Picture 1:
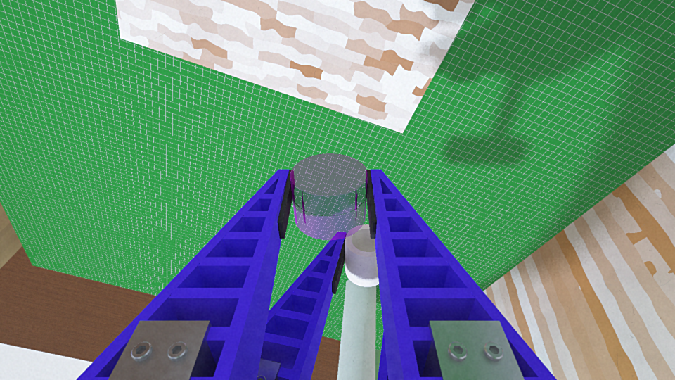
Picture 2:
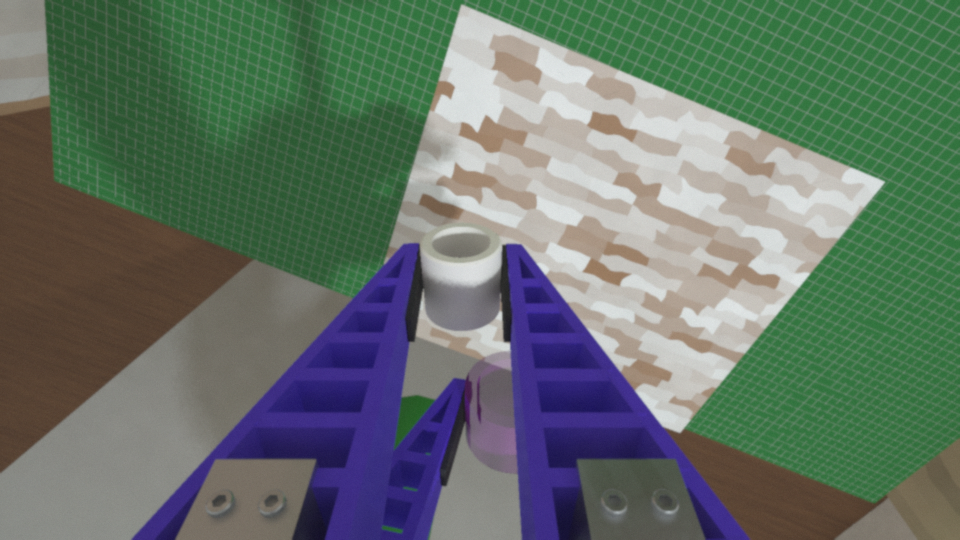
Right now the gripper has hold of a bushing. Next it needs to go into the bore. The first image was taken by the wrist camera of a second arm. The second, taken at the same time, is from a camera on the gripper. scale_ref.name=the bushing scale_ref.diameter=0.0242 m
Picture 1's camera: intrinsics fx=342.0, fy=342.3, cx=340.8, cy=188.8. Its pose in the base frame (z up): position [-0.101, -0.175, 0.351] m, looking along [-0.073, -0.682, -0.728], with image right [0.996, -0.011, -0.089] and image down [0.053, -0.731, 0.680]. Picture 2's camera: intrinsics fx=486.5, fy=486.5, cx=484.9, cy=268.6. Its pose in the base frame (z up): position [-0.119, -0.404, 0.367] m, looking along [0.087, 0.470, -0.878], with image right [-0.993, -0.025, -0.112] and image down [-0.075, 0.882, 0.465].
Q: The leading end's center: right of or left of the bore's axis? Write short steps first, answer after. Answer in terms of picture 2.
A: Leading end at (462, 306), bore at (514, 386)
Gap along the axis ≈ 24.2 mm
Pushed straight in, it lands at (463, 359)
Its miss has a component of 51.6 px left
Scale that way ≈ 2.92 px/mm
Offset = 51.6 / 2.92 = 17.7 mm
So: Left

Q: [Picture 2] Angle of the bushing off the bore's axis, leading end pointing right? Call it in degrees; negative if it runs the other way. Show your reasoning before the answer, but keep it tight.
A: Leading end at (462, 306)
20 mm back along its center line: (461, 254)
If it were straight, that would be at (461, 254)
The difference has a component of 0.4 px left
At about 3.33 px/mm, that's 0.4 / 3.33 = 0.1 mm
Its back end leans asin(0.1 / 20) = 0° that way
So: 0

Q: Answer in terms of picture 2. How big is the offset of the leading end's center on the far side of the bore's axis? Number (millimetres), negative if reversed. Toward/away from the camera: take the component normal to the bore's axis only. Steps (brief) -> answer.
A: Picture 2: leading end at (462, 306), bore at (514, 386)
Picture 1: leading end at (367, 239), bore at (330, 215)
Let g be the gap along the axis, d the offset away from picture 2's camera, and s the offset to the right in picture 2
s ≈ -17.7 mm
In picture 2 it looks 23.7 mm out along the axis: 0.66 g + 0.74 d + 0.06 s = 23.7
In picture 1 it looks 13.7 mm out along the axis: 0.76 g - 0.63 d - 0.14 s = 13.7
Solving: g = 24.4 mm, d = 11.7 mm
So: 11.7
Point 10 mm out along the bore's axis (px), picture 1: (330, 230)
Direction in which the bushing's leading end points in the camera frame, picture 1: [-0.01, -0.81, -0.59]
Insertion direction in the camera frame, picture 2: [-0.01, 0.82, 0.57]
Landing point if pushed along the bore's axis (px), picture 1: (370, 204)
